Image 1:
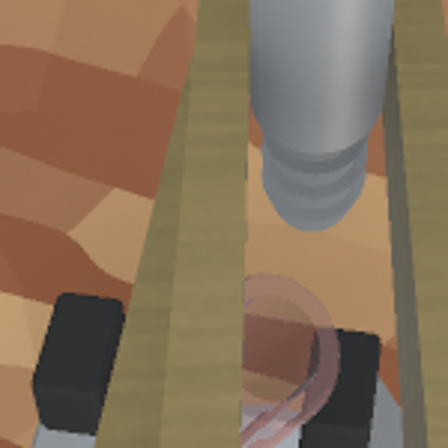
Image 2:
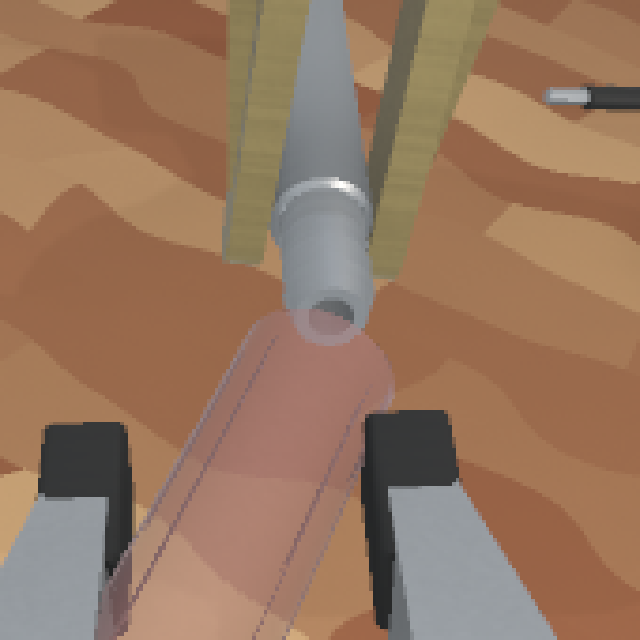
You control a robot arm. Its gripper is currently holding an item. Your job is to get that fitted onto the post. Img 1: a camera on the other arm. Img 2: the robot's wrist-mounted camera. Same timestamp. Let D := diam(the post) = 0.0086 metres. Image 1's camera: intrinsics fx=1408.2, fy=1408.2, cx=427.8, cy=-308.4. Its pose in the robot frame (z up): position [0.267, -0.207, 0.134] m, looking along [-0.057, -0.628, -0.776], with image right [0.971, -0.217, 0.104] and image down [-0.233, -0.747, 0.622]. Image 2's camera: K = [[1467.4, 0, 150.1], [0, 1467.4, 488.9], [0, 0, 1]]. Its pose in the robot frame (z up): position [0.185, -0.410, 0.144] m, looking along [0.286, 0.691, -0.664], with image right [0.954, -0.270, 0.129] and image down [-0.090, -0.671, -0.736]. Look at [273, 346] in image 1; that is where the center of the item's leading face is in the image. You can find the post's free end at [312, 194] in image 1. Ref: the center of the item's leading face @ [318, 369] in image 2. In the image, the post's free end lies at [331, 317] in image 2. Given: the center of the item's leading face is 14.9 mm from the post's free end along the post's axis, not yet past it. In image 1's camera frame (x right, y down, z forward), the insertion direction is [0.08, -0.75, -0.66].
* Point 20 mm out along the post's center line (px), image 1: [307, 304]
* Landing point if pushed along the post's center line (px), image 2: [308, 260]
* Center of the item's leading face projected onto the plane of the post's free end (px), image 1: [274, 265]
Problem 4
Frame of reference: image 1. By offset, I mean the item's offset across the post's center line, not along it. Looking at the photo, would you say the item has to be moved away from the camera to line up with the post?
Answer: Yes
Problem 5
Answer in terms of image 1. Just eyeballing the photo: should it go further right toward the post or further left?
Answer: It should go further right.
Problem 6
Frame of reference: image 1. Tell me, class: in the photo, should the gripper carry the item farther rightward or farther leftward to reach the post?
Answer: It should carry it farther rightward.
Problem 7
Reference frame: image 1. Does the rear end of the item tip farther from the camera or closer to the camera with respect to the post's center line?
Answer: Farther
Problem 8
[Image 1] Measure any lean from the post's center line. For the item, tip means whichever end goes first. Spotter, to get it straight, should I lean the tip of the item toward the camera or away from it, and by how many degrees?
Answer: Away from the camera, 4°
